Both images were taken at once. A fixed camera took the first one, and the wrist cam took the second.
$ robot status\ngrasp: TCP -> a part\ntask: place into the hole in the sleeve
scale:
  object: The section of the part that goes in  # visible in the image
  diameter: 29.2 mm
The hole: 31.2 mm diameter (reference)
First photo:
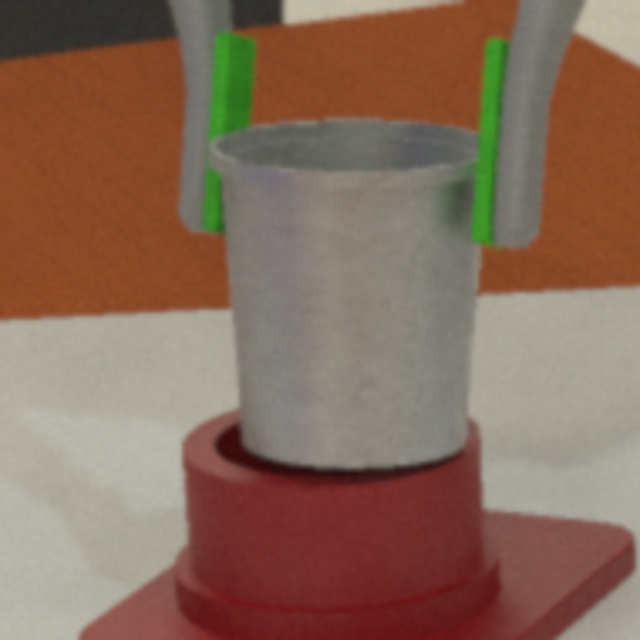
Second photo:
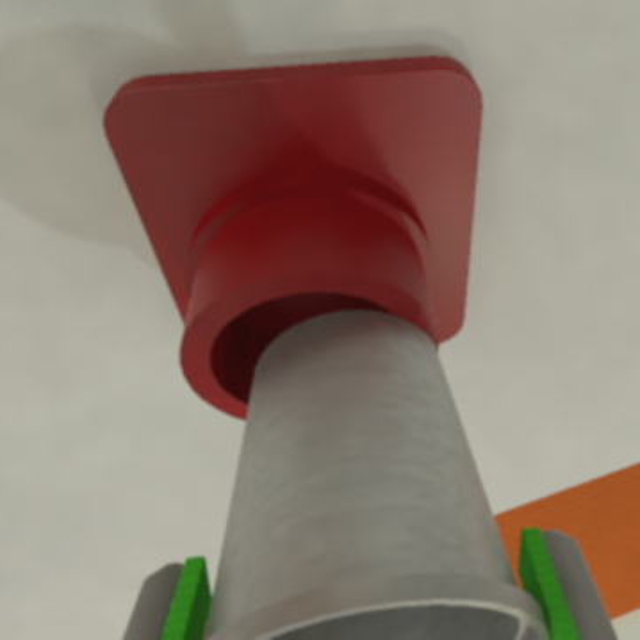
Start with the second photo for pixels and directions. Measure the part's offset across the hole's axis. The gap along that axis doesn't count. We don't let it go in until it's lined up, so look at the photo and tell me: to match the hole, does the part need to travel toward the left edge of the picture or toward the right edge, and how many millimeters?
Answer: Toward the left edge, 5 mm
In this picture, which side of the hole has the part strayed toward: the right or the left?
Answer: It has strayed toward the right.
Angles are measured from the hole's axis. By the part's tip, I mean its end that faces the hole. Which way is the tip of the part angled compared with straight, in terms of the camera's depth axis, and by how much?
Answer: Away from the camera, 5°
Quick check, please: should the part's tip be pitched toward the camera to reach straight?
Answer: Yes
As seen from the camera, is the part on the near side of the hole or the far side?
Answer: far
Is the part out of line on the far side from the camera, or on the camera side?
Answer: On the far side from the camera, 3 mm.
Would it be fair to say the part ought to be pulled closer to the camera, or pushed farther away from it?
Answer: pulled
